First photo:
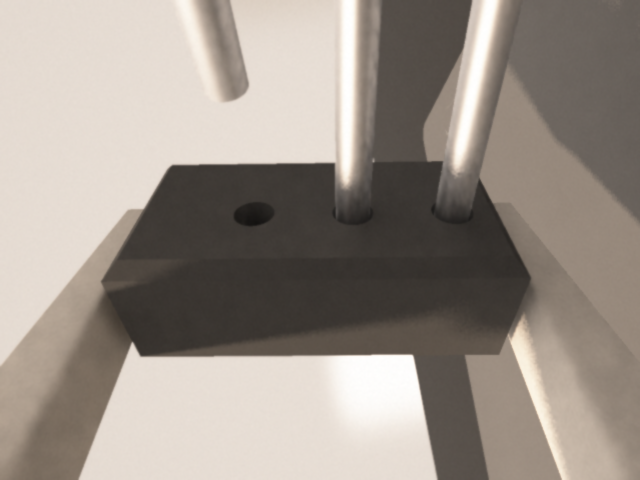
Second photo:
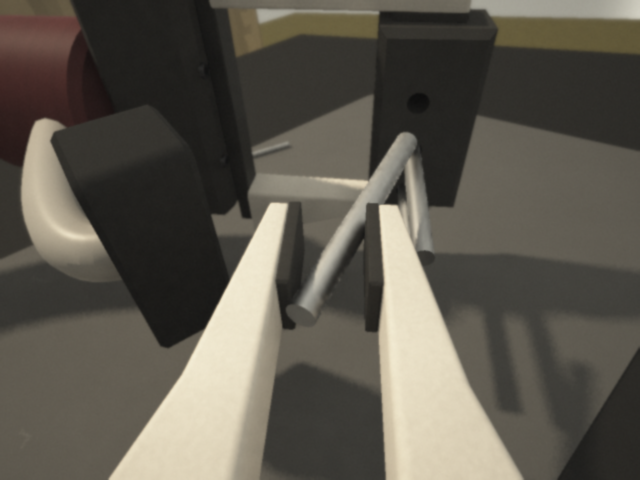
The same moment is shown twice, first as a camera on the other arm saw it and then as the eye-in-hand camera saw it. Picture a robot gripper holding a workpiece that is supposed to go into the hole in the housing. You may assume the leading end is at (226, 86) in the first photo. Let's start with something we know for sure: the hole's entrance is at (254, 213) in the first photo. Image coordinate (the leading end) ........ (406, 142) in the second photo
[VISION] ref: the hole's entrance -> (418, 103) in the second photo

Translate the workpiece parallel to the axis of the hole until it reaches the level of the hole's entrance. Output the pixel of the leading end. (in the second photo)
(402, 103)

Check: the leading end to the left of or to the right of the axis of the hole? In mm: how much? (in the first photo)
0.9 mm left

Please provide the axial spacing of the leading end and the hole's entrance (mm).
22.7

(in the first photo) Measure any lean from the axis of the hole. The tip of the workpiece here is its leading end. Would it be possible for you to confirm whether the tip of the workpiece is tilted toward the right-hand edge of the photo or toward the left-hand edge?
It is tilted toward the right-hand edge.

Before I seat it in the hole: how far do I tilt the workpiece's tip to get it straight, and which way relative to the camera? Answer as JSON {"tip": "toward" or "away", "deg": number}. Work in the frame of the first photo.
{"tip": "toward", "deg": 18.8}

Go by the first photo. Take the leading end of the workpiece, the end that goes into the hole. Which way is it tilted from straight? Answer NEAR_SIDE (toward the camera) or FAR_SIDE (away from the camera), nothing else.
FAR_SIDE

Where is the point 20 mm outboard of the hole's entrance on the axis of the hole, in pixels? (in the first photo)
(234, 94)

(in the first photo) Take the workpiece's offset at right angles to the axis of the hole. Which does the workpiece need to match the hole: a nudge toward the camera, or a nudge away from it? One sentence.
It needs a nudge away from the camera.

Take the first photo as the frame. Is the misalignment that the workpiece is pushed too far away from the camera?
No

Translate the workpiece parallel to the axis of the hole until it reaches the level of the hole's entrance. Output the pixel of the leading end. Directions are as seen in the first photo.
(251, 230)

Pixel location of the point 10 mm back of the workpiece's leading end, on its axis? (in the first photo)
(202, 5)

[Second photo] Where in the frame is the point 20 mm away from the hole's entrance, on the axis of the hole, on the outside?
(423, 136)

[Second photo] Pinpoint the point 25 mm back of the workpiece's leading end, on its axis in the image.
(375, 193)

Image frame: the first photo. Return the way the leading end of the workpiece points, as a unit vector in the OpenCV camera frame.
[0.03, 0.51, 0.86]
